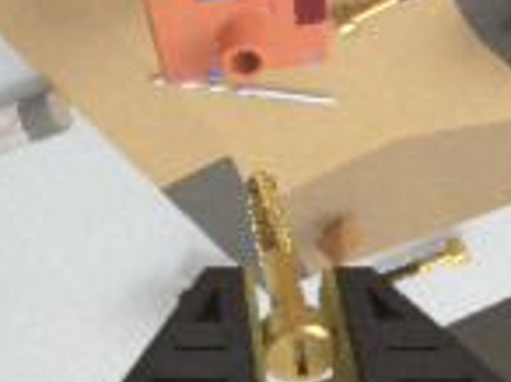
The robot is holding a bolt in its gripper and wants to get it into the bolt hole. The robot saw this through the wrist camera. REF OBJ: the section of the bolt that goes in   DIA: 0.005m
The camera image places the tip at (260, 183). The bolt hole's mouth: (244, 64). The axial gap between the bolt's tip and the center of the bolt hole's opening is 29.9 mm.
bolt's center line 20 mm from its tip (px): (279, 264)
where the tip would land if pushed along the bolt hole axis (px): (244, 64)
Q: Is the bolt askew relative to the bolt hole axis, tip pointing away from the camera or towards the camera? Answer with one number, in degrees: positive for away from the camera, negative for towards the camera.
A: 15
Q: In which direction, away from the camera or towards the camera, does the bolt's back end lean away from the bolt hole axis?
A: towards
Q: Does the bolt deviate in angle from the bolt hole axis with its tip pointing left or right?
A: left
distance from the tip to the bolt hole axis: 0.0 mm
